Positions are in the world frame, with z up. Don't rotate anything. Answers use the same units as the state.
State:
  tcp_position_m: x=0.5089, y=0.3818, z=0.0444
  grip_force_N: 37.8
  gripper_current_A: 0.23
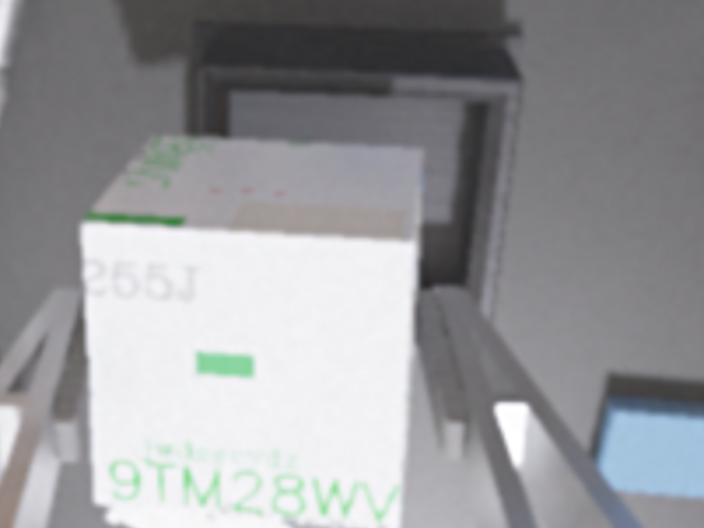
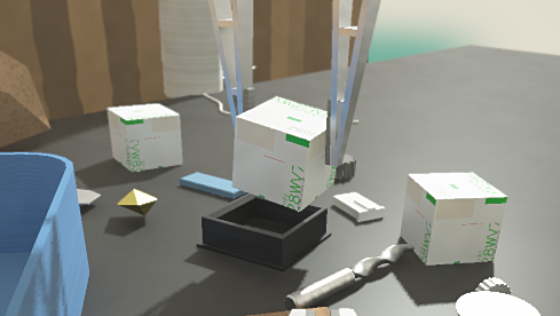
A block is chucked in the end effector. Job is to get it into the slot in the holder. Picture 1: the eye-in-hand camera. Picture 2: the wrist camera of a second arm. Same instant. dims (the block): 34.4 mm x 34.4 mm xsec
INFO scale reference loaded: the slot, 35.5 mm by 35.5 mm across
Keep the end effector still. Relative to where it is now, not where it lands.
x=0.0000, y=0.0000, z=0.0000
